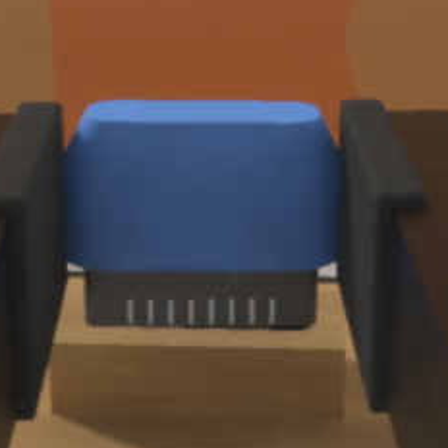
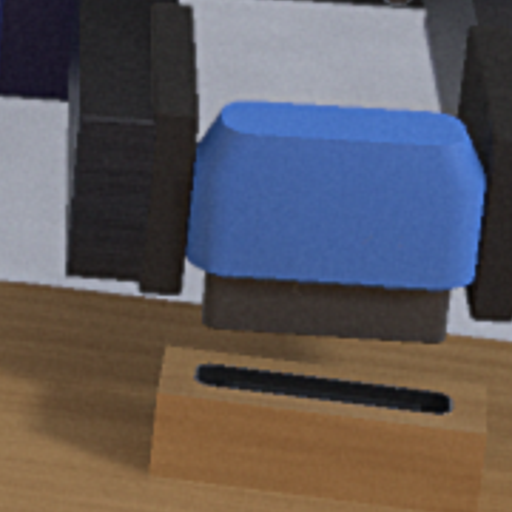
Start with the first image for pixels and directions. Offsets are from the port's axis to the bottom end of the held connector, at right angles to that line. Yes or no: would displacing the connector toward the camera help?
No

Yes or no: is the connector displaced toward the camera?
Yes

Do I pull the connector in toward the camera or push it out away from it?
Push it out away from the camera, 8.9 mm.

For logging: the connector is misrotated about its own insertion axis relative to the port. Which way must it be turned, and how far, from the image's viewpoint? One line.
clockwise 5 degrees

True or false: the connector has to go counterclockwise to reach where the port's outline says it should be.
False.

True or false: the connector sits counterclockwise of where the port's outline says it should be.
True.

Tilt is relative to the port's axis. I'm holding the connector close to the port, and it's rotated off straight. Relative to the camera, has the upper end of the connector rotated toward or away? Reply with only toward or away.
away

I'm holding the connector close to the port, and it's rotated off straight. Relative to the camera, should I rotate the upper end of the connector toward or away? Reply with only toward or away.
toward
